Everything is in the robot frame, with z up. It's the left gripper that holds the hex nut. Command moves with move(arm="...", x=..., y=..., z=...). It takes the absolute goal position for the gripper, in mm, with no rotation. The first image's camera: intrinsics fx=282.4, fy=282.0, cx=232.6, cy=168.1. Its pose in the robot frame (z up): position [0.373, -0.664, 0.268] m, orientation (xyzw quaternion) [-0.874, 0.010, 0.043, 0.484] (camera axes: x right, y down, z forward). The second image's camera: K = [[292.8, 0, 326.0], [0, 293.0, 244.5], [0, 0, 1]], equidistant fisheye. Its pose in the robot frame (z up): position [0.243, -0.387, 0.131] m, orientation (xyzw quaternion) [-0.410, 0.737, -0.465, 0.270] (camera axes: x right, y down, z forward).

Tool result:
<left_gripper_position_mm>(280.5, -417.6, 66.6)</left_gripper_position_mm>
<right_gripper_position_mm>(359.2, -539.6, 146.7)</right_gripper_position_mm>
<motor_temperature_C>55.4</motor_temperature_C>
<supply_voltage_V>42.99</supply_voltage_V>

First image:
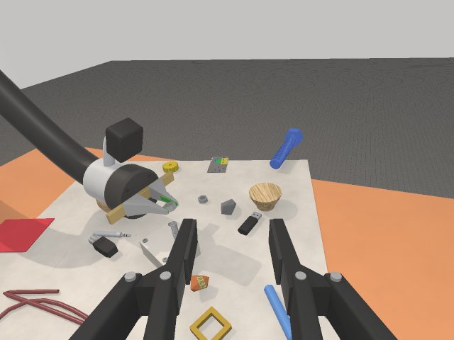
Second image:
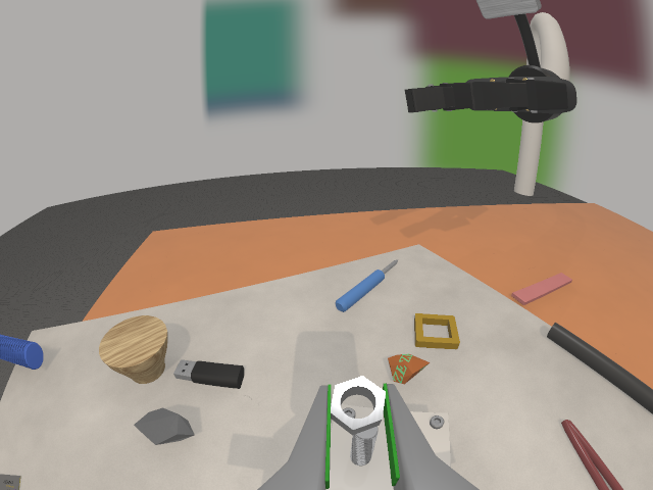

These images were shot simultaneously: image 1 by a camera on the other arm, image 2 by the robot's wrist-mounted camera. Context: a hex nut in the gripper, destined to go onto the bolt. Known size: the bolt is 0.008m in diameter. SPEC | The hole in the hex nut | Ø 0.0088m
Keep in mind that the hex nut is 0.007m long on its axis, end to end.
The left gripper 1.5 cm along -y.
move(arm="left", x=280.5, y=-432.6, z=66.6)
